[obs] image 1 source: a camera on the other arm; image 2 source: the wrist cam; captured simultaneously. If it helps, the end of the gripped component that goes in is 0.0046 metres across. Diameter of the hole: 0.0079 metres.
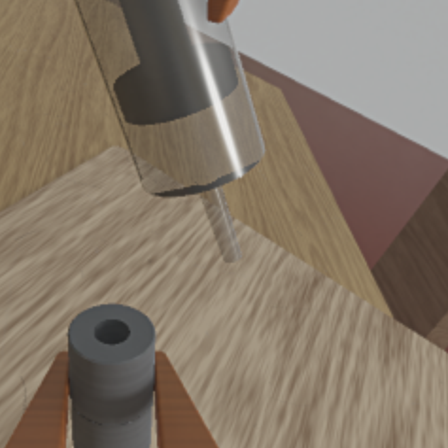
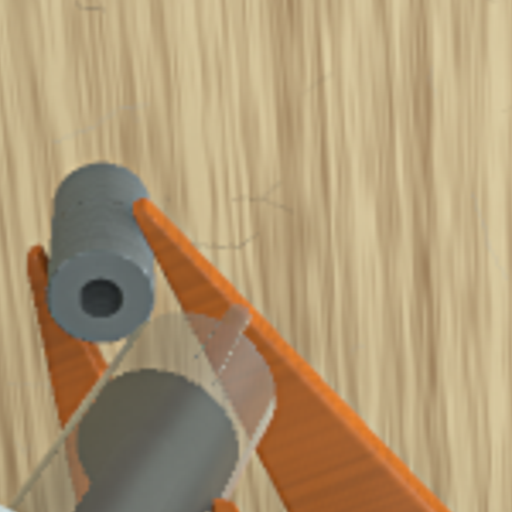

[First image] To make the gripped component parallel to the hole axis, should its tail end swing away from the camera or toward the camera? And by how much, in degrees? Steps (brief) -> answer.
If it were straight, the gripped component would be seen about 52° from end-on
It's seen about 61° from end-on
Its tail end leans 61 - 52 = 9° away from the camera, so its tip points toward the camera
So: 9 deg toward

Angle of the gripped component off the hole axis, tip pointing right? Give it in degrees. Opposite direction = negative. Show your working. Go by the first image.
Tip at (232, 257)
30 mm back along its center line: (187, 120)
If it were straight, that would be at (248, 122)
The difference has a component of 59.1 px left
At about 5.64 px/mm, that's 59.1 / 5.64 = 10.5 mm
Its tail end leans asin(10.5 / 30) = 20° that way, so its tip points right
So: 20
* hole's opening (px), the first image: (111, 331)
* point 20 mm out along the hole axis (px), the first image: (111, 258)
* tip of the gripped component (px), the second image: (239, 313)
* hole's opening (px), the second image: (101, 298)
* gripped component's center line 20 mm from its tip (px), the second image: (198, 380)
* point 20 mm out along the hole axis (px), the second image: (100, 361)
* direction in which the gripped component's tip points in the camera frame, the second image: [0.37, -0.47, 0.80]
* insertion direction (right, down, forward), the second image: [0.00, -0.50, 0.87]
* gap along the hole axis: 21.0 mm
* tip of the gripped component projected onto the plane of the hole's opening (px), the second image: (229, 249)
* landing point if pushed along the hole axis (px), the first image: (223, 335)
